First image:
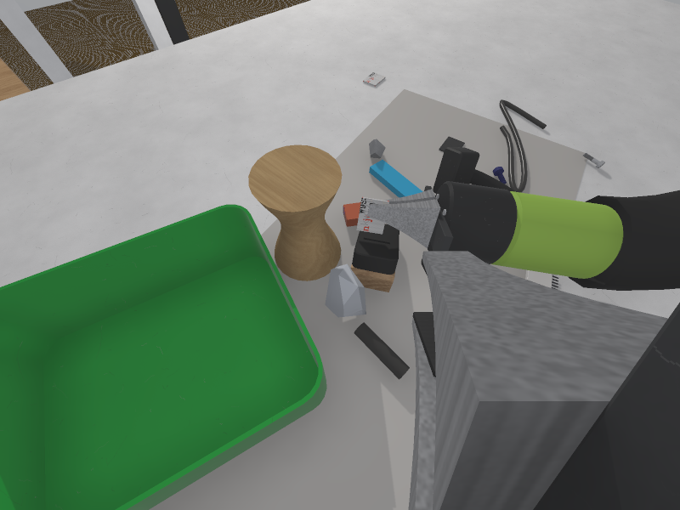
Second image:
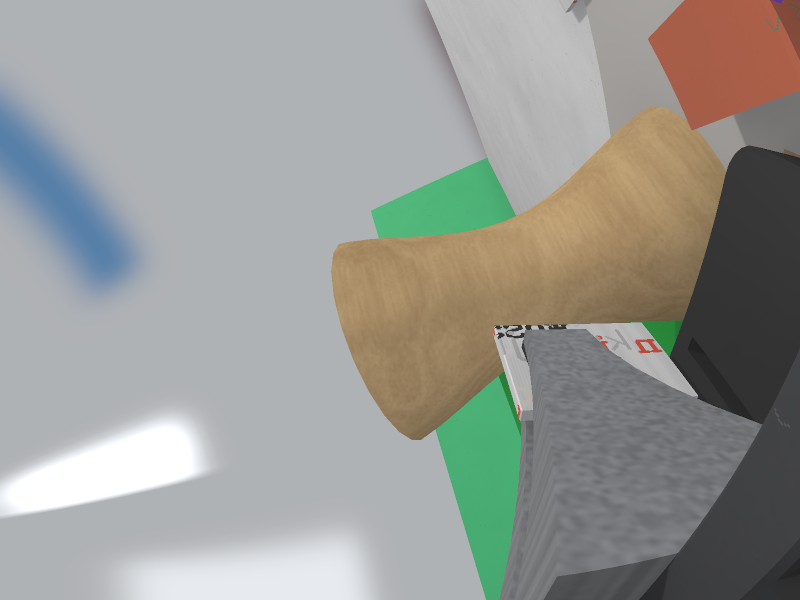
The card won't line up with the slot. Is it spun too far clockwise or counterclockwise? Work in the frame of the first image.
It's spun 3° too far counterclockwise.
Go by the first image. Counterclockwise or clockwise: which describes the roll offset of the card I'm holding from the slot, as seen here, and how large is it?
Counterclockwise, 3°.
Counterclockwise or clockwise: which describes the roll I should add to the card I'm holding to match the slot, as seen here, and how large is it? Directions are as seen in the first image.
Clockwise, 3°.
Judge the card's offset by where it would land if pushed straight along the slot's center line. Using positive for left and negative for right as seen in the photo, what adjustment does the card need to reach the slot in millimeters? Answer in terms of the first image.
-8.2 mm
